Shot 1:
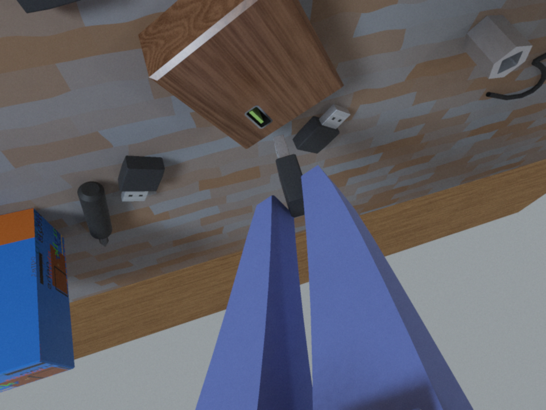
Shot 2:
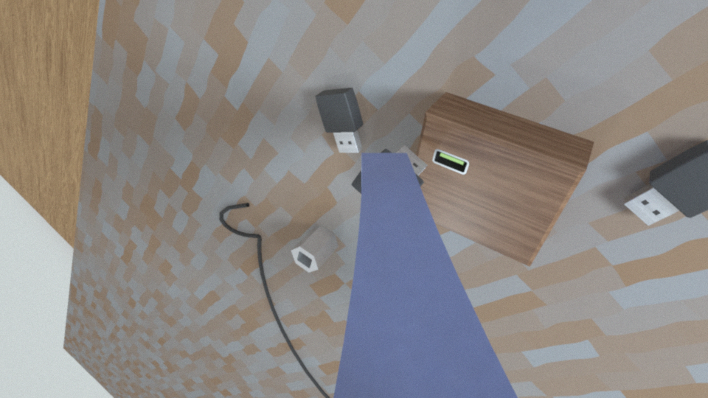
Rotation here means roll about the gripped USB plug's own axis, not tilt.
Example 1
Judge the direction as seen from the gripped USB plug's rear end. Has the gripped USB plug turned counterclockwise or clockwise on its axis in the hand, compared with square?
clockwise
